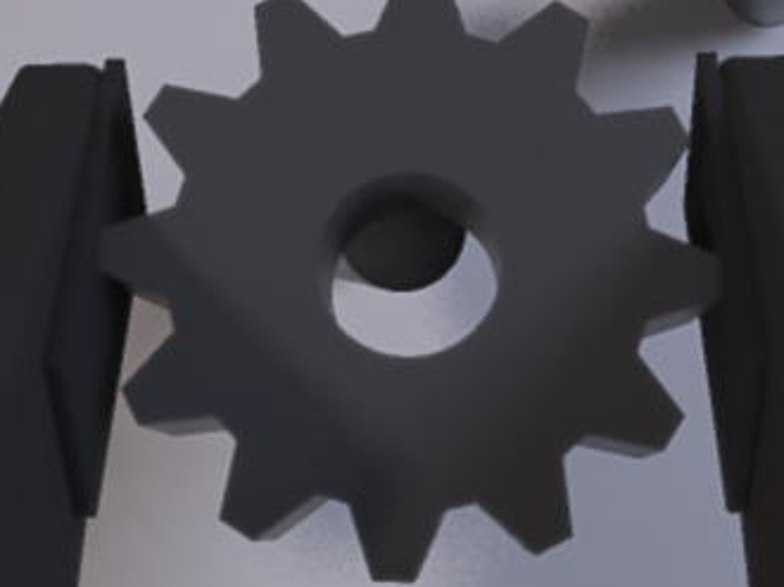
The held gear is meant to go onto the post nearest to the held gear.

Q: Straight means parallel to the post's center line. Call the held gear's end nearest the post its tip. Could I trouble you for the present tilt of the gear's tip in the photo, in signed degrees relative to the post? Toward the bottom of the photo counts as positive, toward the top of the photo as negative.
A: +8.3°
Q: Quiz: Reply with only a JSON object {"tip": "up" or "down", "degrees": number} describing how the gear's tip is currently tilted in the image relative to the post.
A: {"tip": "down", "degrees": 8.3}
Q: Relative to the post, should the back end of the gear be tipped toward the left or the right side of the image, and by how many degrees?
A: Toward the right side, 8.9 degrees
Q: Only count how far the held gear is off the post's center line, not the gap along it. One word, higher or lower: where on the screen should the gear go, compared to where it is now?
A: higher
